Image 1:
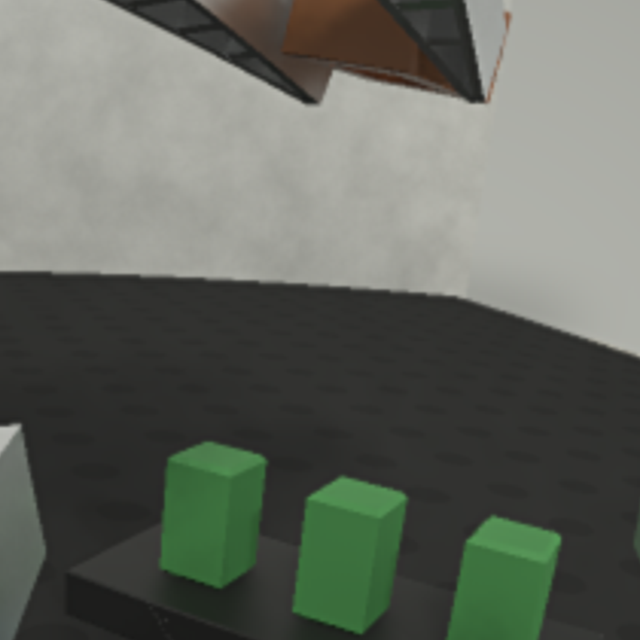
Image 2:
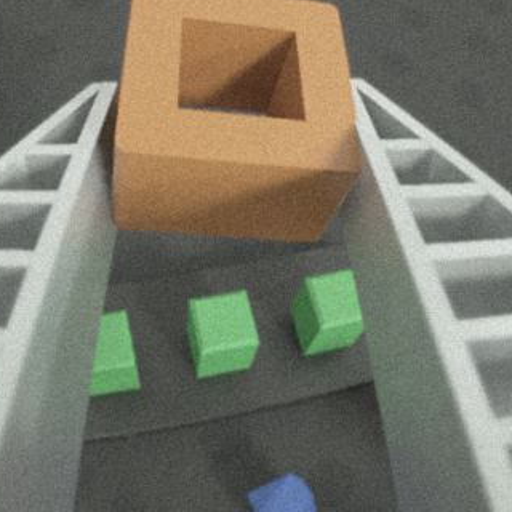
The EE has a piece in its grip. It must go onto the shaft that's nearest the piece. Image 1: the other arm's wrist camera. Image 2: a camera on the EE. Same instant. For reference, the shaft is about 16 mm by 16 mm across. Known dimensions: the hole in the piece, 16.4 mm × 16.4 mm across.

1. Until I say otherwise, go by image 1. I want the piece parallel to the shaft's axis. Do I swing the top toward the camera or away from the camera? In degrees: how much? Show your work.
If it were straight, the piece would be seen about 97° from end-on
It's seen about 94° from end-on
Its top leans 97 - 94 = 3° toward the camera, so its leading end points away from the camera
=> Away, 3 deg

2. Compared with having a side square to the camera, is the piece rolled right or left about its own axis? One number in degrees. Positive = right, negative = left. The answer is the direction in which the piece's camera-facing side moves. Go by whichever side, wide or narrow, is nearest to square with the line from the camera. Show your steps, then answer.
Across its leading end, its midline runs from [324, 67] to [455, 91]
Square to the camera, that would run from [309, 60] to [464, 97]
So it's rolled about 34° left
=> -34

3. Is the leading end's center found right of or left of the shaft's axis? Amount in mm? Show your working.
Leading end at [387, 77], shaft at [359, 492]
Gap along the axis ≈ 83.1 mm
Pushed straight on, it lands at [329, 484]
Its miss has a component of 30.2 px left
Scale that way ≈ 4.84 px/mm
Offset = 30.2 / 4.84 = 6.2 mm
=> Left, 6.2 mm

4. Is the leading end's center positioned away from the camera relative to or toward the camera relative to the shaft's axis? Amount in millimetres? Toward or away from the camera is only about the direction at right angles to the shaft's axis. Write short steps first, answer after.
Image 1: leading end at [387, 77], shaft at [359, 492]
Image 2: leading end at [217, 149], shaft at [223, 320]
Let g be the gap along the axis, d the offset away from image 1's camera, and s the offset to the right in image 1
s ≈ -6.2 mm
In image 1 it looks 79.4 mm out along the axis: 0.95 g + 0.32 d + 0.01 s = 79.4
In image 2 it looks -6.3 mm across the axis (right is positive): -0.7 d + 0.71 s = -6.3
Solving: g = 82.7 mm, d = 2.7 mm
=> Away, 2.7 mm

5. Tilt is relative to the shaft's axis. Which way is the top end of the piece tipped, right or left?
It's tipped right.

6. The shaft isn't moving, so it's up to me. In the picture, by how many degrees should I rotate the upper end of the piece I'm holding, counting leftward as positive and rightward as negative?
5°

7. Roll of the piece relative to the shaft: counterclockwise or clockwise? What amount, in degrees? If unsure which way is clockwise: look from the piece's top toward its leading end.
Clockwise, 12 deg

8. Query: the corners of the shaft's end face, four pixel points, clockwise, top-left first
[315, 492], [342, 476], [400, 492], [377, 509]

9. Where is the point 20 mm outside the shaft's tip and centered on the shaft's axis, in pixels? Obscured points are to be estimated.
[372, 398]

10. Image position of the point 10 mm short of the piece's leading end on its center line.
[399, 29]

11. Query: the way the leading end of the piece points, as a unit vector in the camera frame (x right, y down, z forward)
[-0.23, 0.91, 0.35]

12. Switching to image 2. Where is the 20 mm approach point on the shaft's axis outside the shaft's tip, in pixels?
[229, 293]

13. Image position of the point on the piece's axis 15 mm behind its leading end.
[235, 86]

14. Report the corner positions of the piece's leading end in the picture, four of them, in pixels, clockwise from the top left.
[127, 66], [303, 85], [321, 243], [110, 228]

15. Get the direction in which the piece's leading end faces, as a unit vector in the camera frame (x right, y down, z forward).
[-0.20, 0.60, 0.78]

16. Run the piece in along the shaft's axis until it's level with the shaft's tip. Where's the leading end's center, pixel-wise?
[199, 323]

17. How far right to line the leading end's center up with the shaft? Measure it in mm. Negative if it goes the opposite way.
6.4

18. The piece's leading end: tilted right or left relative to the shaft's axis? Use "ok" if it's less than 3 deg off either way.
Left

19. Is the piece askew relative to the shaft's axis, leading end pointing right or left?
Left
